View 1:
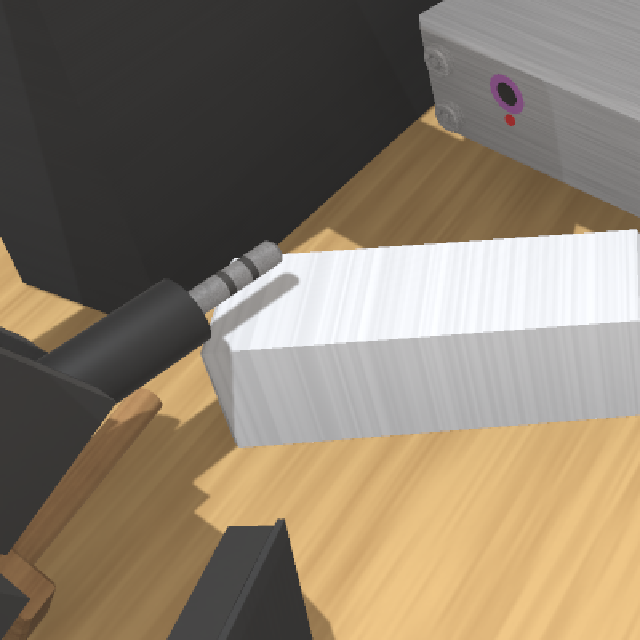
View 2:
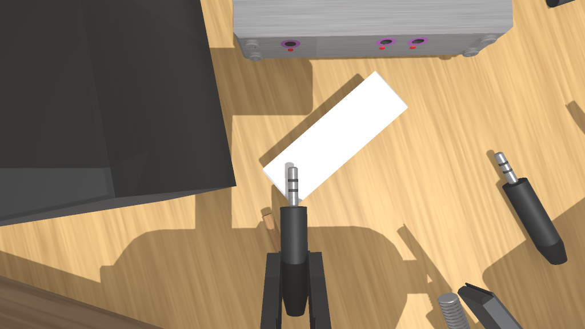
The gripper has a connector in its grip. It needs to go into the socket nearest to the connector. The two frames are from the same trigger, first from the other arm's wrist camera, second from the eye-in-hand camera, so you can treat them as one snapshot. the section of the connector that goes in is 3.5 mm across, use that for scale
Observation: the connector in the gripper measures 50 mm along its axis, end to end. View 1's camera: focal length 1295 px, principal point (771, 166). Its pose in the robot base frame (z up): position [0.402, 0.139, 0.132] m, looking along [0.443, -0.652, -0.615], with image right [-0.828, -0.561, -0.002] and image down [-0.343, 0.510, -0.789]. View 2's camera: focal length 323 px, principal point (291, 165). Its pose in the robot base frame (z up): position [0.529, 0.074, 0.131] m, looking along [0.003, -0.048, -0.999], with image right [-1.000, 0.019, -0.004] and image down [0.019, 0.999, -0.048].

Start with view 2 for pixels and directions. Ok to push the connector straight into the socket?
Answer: Yes. It's lined up and straight, so push it straight in.
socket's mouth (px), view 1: (506, 94)
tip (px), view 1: (276, 249)
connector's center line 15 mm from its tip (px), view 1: (178, 314)
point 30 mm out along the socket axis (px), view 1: (358, 195)
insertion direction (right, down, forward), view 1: [0.56, -0.51, 0.65]
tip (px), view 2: (292, 167)
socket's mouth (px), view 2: (290, 43)
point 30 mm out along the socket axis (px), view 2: (292, 126)
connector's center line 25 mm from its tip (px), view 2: (294, 239)
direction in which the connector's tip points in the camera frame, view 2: [-0.02, -1.00, 0.06]
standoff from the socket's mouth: 44.3 mm
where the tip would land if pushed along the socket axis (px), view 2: (290, 43)
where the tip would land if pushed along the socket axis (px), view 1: (506, 92)
